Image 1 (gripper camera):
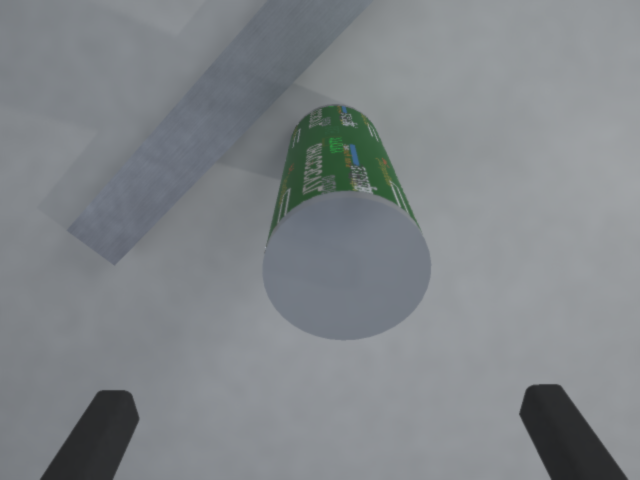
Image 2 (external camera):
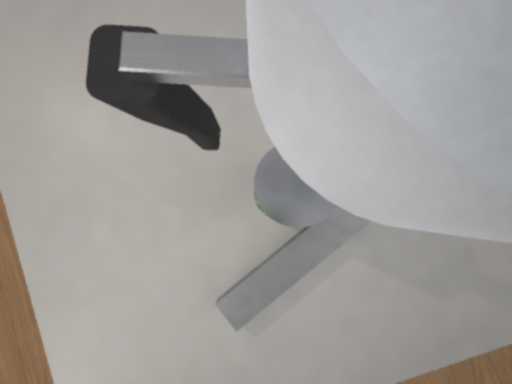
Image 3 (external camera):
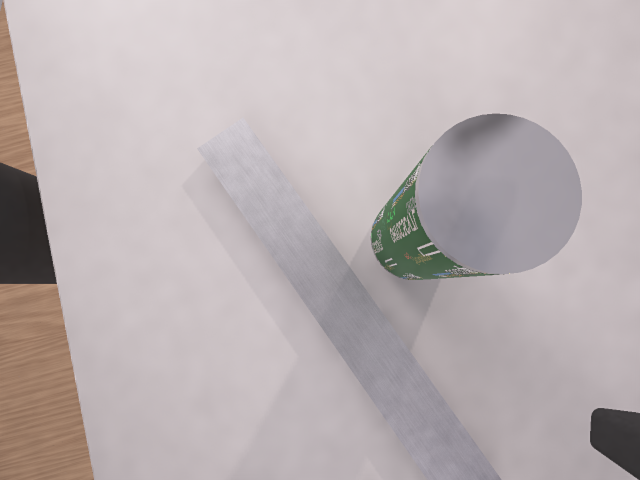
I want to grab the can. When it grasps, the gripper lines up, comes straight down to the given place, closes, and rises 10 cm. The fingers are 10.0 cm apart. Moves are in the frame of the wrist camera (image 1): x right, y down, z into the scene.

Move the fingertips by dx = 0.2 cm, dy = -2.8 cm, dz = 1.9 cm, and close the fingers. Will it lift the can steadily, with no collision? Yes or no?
No
